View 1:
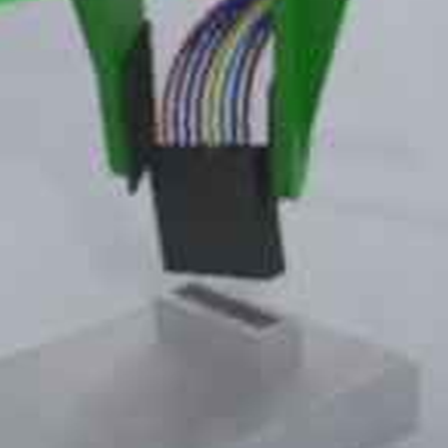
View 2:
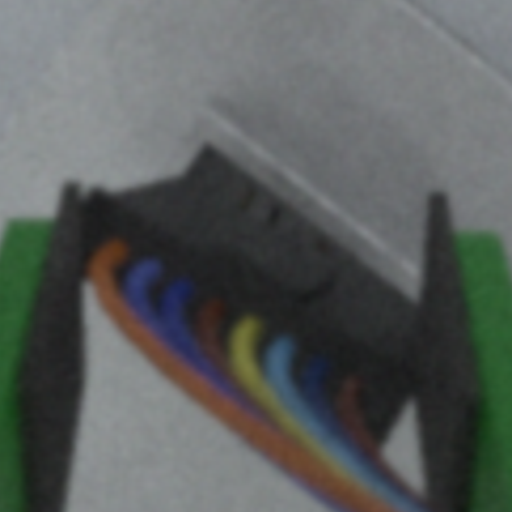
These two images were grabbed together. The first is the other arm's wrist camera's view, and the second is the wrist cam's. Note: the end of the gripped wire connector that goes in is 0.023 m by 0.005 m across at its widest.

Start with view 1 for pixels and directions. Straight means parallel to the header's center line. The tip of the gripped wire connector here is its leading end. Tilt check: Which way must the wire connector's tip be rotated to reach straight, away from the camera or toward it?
The tip must be rotated 7° away from the camera.

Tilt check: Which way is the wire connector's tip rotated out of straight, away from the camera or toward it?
The tip is rotated 7° toward the camera.

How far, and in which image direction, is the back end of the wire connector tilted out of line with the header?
6° to the left
